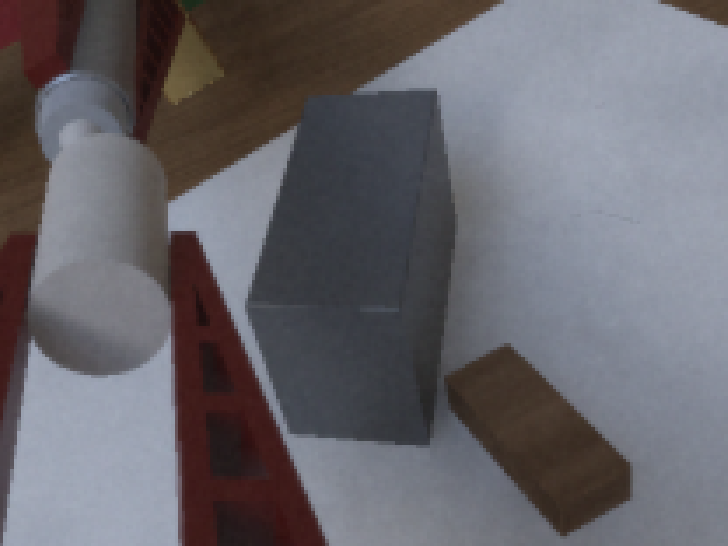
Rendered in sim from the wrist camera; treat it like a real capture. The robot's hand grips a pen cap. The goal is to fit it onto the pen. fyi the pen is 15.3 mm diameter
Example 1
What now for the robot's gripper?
Shift the pen cap 4.8 mm to the left and 4.3 mm toward the viewer. Then slide it straight on.
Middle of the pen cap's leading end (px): [107, 184]
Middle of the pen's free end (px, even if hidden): [80, 154]
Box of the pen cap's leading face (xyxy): [48, 132, 165, 234]
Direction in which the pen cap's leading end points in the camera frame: [0.01, -0.50, 0.87]
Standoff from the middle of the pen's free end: 1.6 mm
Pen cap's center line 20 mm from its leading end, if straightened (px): [103, 251]
